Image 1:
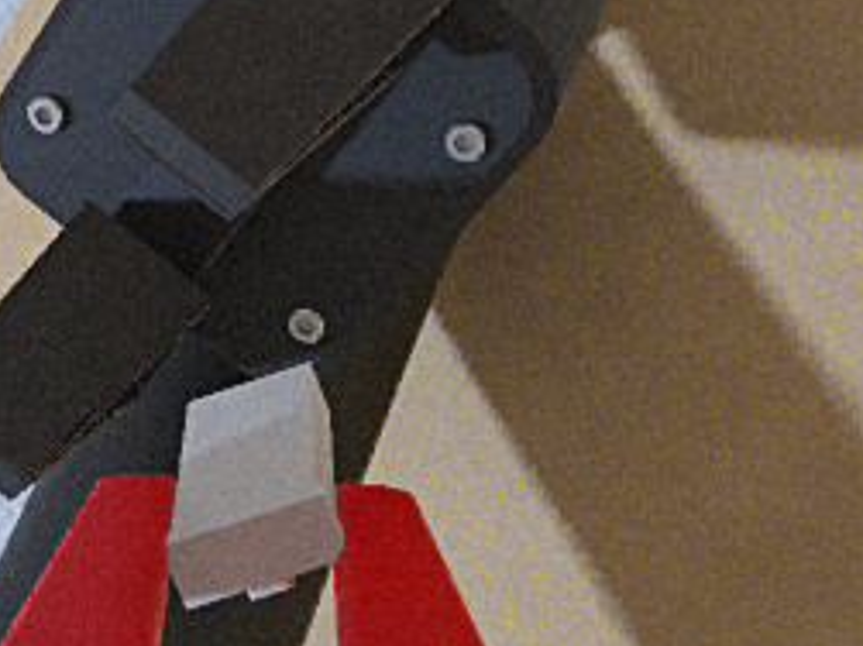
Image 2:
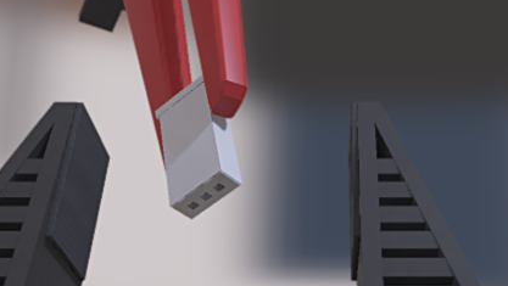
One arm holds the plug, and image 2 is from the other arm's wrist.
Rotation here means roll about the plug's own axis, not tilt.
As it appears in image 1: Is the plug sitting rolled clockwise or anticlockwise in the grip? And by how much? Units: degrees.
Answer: 23° anticlockwise
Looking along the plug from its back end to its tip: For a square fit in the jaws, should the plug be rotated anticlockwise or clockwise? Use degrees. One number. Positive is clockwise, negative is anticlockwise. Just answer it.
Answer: 23
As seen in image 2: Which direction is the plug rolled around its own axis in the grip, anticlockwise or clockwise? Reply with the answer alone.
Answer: clockwise
